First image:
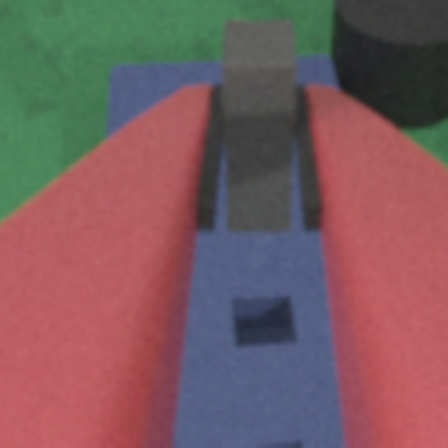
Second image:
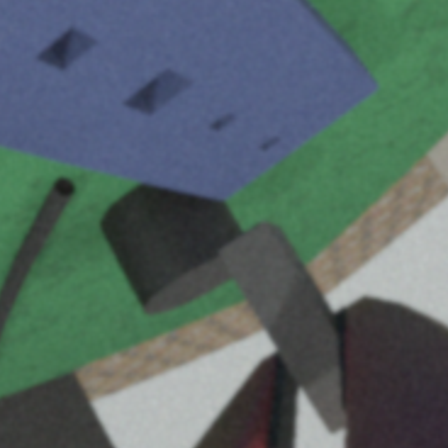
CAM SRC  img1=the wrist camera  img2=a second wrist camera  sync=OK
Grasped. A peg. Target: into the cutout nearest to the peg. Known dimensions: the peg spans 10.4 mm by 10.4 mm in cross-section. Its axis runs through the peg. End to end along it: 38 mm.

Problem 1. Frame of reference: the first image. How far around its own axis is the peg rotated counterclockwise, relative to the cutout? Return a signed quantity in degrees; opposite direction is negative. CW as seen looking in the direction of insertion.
-5
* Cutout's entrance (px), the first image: (263, 320)
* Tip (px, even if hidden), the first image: (259, 211)
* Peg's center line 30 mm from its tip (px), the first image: (259, 83)
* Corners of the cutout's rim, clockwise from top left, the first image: (231, 299), (290, 294), (297, 342), (235, 347)
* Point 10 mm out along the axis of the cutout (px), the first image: (263, 292)
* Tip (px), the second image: (248, 236)
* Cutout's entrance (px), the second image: (158, 92)
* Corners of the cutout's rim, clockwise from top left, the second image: (121, 104), (167, 67), (194, 82), (150, 115)
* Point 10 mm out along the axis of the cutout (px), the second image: (181, 133)
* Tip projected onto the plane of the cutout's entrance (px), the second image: (163, 91)
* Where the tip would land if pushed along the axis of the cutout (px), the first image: (259, 317)
